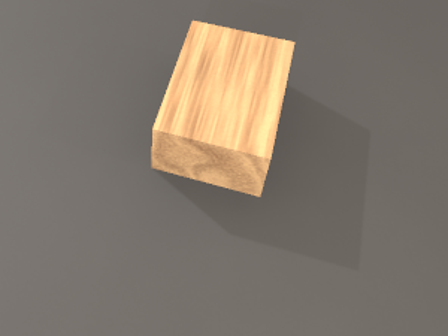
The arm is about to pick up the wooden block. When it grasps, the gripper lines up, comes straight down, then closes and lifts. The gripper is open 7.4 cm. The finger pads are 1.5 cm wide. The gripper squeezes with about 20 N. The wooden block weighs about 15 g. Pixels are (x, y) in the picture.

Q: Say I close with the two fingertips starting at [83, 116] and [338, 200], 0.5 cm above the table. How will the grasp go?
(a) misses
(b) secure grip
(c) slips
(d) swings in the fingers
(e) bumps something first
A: b
